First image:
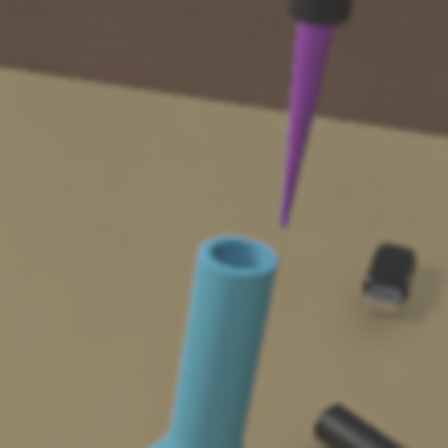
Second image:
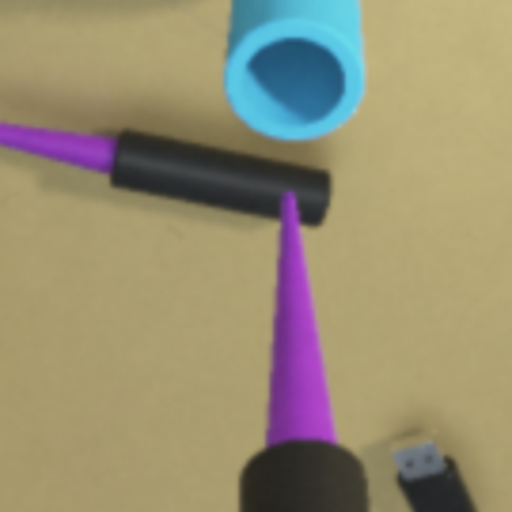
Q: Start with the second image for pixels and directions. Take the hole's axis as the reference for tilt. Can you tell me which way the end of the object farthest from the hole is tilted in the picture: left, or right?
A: Right
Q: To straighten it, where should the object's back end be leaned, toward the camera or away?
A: It should be leaned toward the camera.
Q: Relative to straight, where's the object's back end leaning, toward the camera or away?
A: It's leaning away from the camera.
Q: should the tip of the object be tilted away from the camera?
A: yes
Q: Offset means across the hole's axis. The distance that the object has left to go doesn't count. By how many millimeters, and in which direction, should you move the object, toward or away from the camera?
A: 18 mm toward the camera
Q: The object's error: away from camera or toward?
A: Away from the camera.
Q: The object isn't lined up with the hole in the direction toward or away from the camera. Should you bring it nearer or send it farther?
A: Nearer
